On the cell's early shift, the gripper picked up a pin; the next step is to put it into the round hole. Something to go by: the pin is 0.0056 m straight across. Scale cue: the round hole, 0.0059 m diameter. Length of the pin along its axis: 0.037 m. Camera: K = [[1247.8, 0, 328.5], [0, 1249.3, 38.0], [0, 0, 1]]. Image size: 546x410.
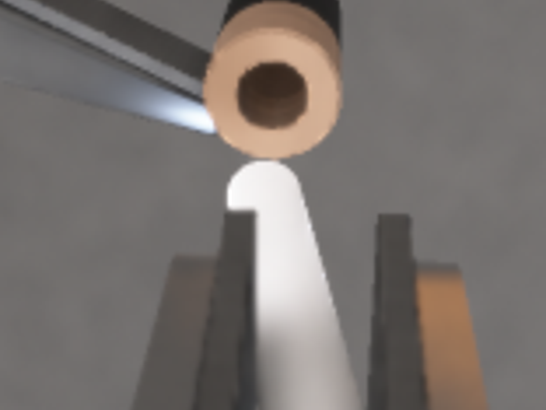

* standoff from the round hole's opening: 7.2 mm
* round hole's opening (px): (272, 95)

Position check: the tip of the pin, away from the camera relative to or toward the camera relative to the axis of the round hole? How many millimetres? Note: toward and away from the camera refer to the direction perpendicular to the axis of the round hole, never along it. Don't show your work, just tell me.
away, 5.2 mm
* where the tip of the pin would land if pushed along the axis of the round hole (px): (268, 155)
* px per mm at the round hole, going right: 12.3
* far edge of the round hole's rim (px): (267, 129)
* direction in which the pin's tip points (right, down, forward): [-0.14, -0.30, 0.94]
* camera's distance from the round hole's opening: 10.2 cm
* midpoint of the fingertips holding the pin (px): (314, 316)
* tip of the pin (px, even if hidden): (263, 191)

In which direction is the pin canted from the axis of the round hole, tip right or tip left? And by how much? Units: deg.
left, 8 degrees

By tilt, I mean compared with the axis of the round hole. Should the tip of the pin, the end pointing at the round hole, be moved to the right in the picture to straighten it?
Yes
